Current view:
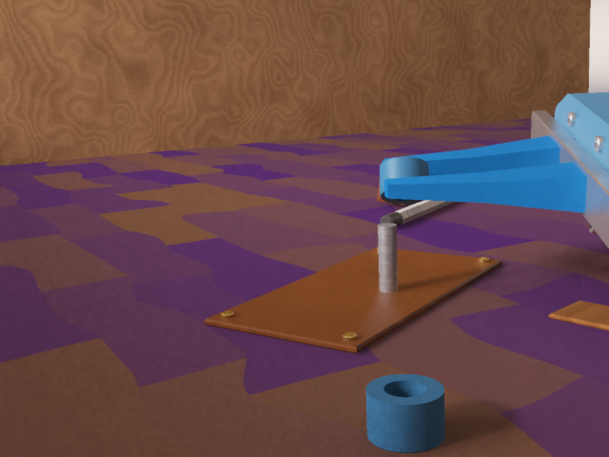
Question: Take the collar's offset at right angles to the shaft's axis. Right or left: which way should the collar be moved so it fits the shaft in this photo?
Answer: left
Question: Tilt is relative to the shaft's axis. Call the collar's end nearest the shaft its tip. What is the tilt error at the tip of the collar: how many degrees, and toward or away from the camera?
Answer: 30° toward the camera
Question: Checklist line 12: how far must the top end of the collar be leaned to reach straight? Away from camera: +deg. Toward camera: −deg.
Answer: -30°
